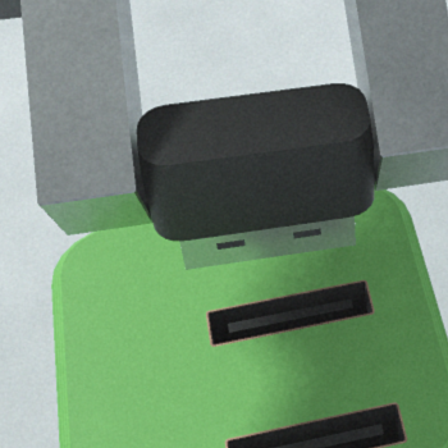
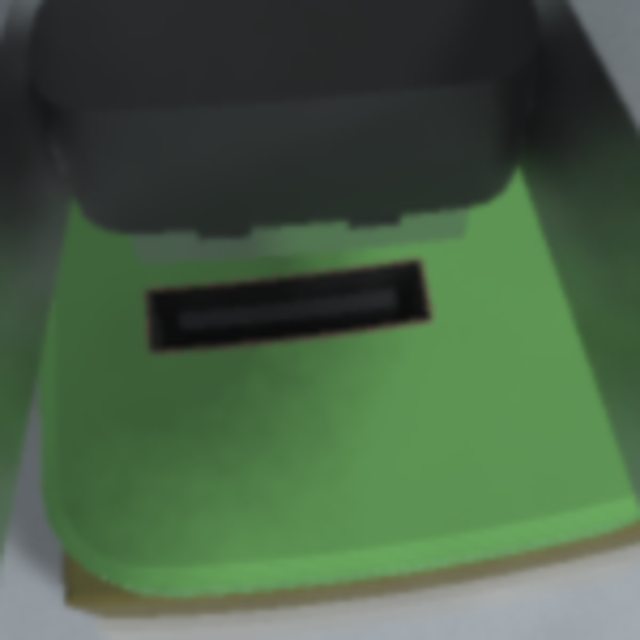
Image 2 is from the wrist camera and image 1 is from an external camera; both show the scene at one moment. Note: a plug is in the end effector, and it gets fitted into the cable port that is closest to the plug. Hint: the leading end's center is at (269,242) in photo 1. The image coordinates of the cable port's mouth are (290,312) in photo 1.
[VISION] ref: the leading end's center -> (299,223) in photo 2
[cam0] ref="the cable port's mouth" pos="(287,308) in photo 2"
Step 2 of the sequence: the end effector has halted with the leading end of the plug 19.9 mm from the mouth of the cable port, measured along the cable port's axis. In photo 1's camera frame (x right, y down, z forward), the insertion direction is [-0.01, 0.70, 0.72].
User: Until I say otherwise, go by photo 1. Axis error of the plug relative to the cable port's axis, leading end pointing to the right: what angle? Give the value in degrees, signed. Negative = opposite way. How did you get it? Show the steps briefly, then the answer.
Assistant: Leading end at (269,242)
20 mm back along its center line: (258,160)
If it were straight, that would be at (257,154)
The difference has a component of 1.2 px to the right
At about 7.25 px/mm, that's 1.2 / 7.25 = 0.2 mm
Its tail end leans asin(0.2 / 20) = 1° that way, so its leading end points to the left
Answer: -1

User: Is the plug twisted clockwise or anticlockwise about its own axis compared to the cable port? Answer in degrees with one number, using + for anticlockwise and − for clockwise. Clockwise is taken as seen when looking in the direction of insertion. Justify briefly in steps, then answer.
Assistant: Across its leading end, its midline runs from (184,254) to (353,230)
Matched to the cable port, that would run from (185,258) to (352,227)
So it's rolled about 3° clockwise
Answer: -3

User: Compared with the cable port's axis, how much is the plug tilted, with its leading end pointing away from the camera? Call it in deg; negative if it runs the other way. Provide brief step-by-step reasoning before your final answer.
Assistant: Leading end at (269,242)
20 mm back along its center line: (258,160)
If it were straight, that would be at (257,154)
The difference has a component of 5.5 px nearer to the camera
At about 5.34 px/mm, that's 5.5 / 5.34 = 1.0 mm
Its tail end leans asin(1.0 / 20) = 3° that way, so its leading end points further from the camera
Answer: 3

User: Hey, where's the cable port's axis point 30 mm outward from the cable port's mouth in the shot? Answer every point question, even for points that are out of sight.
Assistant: (274,194)

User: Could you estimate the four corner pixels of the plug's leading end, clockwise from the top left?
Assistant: (183,239), (350,215), (355,245), (185,270)

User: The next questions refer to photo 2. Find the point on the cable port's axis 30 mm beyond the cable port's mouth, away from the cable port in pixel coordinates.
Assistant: (273,182)

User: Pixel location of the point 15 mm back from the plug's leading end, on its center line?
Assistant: (291,133)

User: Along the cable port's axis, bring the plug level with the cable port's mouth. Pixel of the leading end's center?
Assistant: (305,300)

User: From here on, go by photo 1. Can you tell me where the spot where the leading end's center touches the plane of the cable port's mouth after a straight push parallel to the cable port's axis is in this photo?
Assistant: (280,318)
